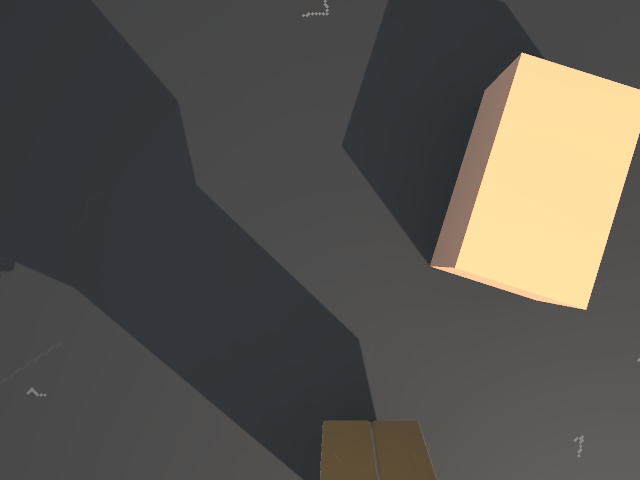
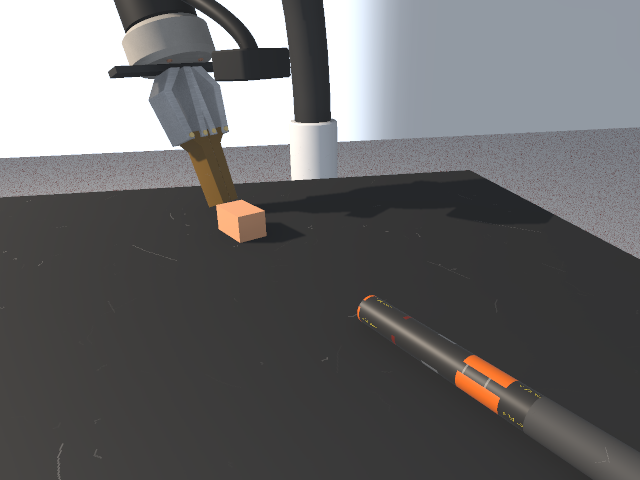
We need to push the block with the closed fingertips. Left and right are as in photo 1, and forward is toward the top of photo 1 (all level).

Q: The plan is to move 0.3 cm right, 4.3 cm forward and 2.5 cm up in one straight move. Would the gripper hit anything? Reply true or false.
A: false

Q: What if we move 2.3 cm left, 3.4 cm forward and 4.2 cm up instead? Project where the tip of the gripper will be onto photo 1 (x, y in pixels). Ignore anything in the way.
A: (207, 323)

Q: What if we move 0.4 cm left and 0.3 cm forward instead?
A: (350, 454)
